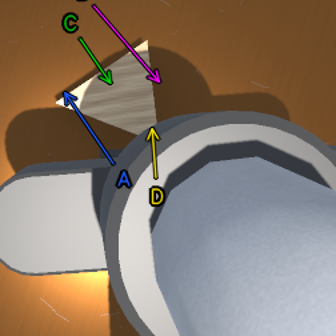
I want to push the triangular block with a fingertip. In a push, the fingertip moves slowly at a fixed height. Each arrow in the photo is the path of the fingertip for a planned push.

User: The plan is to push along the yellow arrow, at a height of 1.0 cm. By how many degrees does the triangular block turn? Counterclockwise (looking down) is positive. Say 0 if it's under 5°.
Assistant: 14
